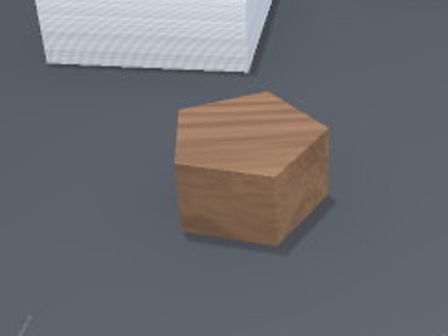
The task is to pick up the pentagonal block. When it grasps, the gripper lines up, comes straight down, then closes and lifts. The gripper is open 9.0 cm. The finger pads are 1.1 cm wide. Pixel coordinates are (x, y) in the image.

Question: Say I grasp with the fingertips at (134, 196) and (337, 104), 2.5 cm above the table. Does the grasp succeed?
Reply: Yes
